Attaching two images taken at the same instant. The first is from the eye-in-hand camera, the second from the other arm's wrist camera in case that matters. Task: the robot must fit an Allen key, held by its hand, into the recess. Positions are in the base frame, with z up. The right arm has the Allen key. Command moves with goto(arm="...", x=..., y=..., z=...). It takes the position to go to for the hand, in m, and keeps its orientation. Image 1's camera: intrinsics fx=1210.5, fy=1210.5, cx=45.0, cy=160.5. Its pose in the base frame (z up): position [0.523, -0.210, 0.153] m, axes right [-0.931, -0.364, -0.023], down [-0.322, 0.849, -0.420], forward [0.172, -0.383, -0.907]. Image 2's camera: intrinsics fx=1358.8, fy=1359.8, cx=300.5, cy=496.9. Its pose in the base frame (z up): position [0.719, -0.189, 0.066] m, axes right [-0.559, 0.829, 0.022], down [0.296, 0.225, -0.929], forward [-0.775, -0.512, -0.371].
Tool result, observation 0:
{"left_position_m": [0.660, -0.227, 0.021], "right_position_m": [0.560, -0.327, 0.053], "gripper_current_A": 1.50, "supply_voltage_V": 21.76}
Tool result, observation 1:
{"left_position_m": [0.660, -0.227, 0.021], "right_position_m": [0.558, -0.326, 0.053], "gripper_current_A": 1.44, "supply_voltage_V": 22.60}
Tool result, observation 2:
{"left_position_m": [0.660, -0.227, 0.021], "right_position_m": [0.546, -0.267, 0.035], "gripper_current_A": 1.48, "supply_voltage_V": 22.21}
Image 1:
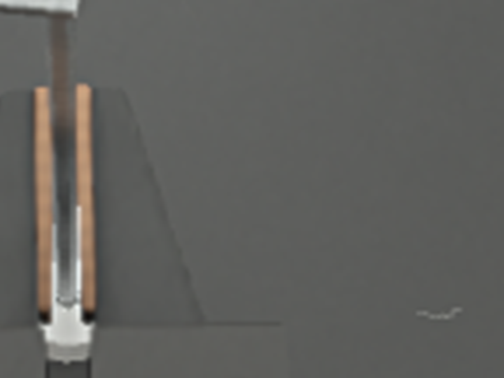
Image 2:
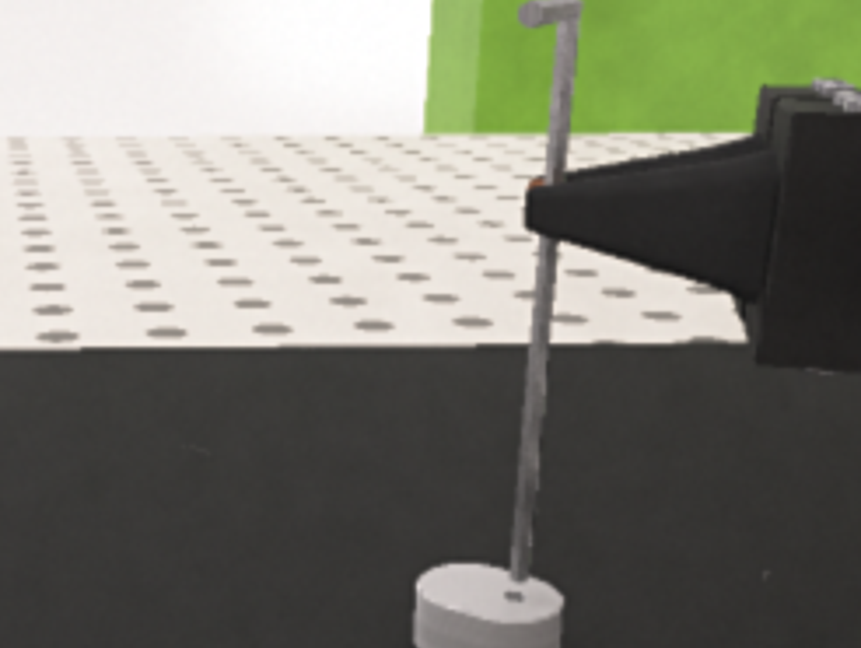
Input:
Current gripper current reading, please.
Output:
1.48 A
